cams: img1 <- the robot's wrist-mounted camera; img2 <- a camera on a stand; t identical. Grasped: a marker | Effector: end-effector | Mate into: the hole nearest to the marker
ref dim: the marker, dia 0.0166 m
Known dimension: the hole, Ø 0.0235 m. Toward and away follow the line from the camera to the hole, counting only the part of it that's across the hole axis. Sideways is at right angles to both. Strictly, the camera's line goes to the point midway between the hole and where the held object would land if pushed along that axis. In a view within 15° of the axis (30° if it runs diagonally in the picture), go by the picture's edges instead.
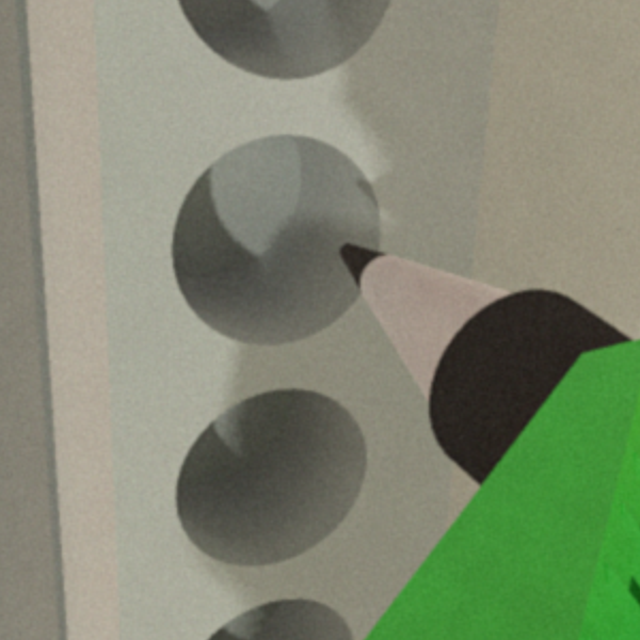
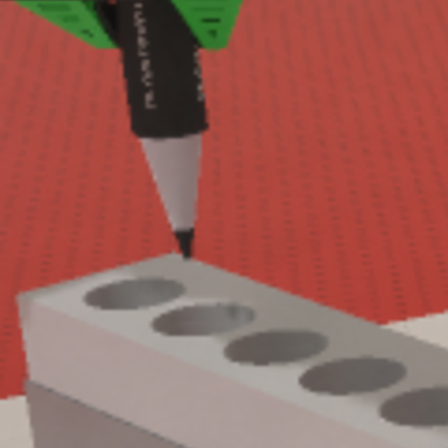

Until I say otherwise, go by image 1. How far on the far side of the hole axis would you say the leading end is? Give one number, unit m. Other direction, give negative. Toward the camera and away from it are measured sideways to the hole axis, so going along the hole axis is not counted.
-0.0024

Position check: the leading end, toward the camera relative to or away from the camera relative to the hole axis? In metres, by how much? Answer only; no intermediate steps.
Toward, 0.0024 m

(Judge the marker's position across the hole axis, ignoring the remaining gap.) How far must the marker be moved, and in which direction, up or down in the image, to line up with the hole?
3.6 mm down

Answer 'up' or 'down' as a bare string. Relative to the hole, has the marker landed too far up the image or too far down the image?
up

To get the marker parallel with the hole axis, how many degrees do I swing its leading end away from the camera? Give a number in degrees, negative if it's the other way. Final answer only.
0
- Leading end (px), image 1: [347, 251]
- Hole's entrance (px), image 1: [281, 243]
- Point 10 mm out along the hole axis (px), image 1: [322, 277]
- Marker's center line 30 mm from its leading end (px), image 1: [507, 376]
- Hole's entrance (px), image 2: [203, 319]
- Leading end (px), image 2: [187, 258]
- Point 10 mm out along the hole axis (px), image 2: [198, 279]
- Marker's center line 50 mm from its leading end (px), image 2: [160, 51]
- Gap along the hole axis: 0.0142 m
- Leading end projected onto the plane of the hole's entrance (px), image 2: [195, 315]
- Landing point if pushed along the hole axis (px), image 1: [287, 204]
